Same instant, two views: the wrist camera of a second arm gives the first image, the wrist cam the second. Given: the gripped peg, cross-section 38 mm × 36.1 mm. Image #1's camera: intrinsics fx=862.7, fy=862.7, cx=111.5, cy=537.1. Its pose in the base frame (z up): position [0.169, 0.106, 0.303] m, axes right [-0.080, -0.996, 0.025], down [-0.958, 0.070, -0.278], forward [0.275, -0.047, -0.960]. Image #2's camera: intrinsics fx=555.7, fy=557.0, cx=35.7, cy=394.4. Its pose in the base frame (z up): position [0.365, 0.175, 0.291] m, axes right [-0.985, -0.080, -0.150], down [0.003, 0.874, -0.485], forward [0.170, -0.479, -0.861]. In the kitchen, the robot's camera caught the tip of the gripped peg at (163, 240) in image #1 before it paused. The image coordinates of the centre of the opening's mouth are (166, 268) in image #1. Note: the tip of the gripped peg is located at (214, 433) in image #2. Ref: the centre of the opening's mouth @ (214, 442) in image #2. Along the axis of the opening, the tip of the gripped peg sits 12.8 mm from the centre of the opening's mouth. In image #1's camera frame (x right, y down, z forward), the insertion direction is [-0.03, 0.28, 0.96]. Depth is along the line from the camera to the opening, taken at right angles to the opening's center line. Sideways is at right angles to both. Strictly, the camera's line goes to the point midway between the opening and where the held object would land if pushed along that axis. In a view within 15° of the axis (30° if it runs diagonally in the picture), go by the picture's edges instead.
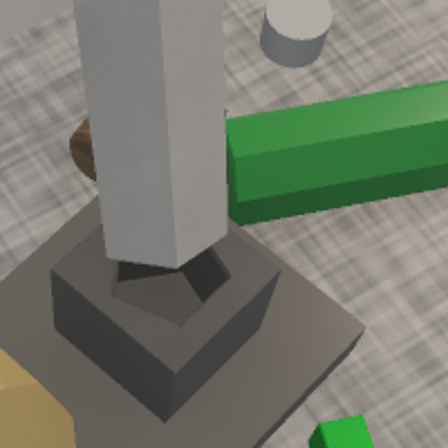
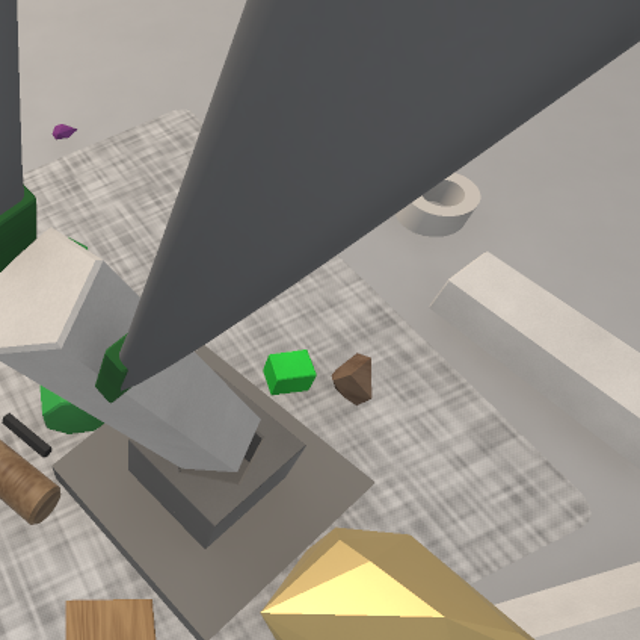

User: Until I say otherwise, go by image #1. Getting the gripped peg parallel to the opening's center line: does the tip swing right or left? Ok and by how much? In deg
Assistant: left, 12°
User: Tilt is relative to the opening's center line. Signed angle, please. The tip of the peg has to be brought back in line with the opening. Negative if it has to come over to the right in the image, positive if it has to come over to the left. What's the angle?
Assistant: 12°
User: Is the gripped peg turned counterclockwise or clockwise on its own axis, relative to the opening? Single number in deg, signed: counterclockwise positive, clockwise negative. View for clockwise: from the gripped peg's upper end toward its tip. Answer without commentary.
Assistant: 0
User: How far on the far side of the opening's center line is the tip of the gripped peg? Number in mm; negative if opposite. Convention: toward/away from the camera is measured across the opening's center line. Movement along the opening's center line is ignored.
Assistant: 1.6
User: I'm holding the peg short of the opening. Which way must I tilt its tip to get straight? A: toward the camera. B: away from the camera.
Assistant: B
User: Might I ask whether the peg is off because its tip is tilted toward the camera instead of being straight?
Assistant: Yes
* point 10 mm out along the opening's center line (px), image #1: (169, 250)
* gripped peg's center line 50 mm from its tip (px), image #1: (149, 68)
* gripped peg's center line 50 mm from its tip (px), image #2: (162, 393)
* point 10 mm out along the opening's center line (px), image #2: (217, 432)
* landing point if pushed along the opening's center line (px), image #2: (210, 445)
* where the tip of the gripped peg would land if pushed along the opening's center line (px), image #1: (160, 263)
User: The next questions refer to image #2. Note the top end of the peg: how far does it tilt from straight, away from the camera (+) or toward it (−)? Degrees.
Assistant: -16°
